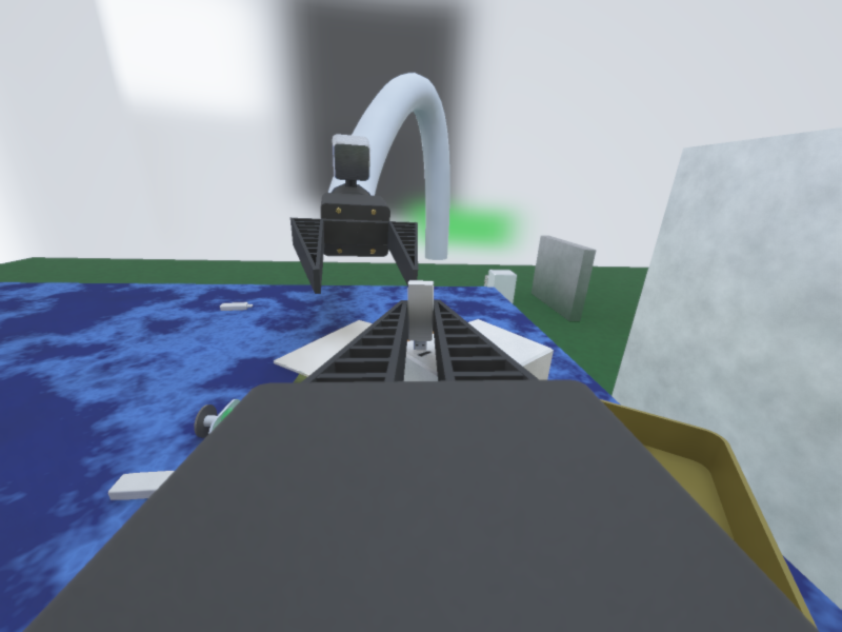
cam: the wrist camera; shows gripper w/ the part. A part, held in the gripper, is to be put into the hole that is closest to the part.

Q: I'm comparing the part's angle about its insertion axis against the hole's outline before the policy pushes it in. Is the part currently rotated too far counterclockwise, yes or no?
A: No.
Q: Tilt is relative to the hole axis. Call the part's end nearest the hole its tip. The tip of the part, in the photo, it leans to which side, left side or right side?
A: right
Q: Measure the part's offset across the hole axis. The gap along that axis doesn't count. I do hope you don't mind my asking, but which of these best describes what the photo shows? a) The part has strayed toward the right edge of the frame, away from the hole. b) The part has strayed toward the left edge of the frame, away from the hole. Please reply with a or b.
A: b
